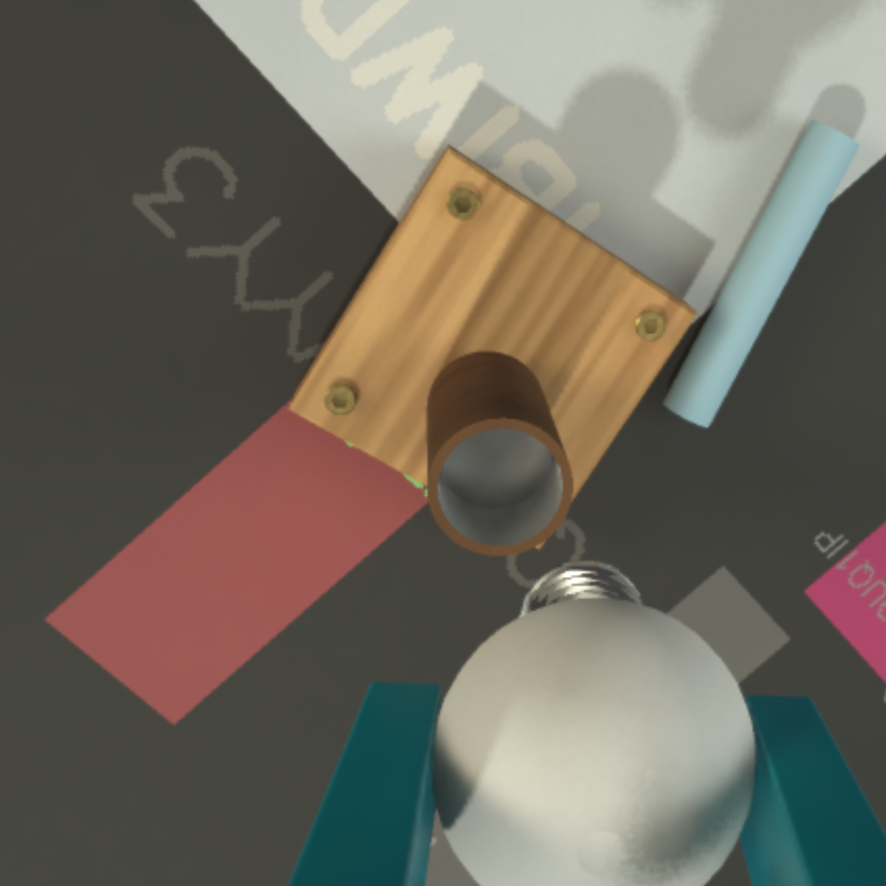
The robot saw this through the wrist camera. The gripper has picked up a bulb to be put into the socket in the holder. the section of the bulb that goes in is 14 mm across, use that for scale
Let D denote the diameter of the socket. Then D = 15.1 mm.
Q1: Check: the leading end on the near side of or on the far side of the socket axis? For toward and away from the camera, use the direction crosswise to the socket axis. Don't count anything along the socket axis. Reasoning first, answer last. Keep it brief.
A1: Leading end at [583, 615], socket at [500, 488]
Gap along the axis ≈ 18.2 mm
Pushed straight in, it lands at [566, 555]
Its miss has a component of 80.6 px to the far side
Scale that way ≈ 7.56 px/mm
Offset = 80.6 / 7.56 = 10.7 mm
=> Far side

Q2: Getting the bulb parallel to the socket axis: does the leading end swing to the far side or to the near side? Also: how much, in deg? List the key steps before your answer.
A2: Leading end at [583, 615]
30 mm back along its center line: [594, 753]
If it were straight, that would be at [623, 752]
The difference has a component of 6.0 px to the near side
At about 9.77 px/mm, that's 6.0 / 9.77 = 0.6 mm
Its tail end leans asin(0.6 / 30) = 1° that way, so its leading end points to the far side
=> Near side, 1°

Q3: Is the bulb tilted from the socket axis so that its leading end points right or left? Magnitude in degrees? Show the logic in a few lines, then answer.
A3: Leading end at [583, 615]
30 mm back along its center line: [594, 753]
If it were straight, that would be at [623, 752]
The difference has a component of 28.4 px left
At about 11.26 px/mm, that's 28.4 / 11.26 = 2.5 mm
Its tail end leans asin(2.5 / 30) = 5° that way, so its leading end points right
=> Right, 5°

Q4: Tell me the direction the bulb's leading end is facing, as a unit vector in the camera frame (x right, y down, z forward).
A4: [-0.10, -0.30, 0.95]

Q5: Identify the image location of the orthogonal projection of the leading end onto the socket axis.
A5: [510, 541]

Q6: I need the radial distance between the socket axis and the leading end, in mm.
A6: 12.2 mm
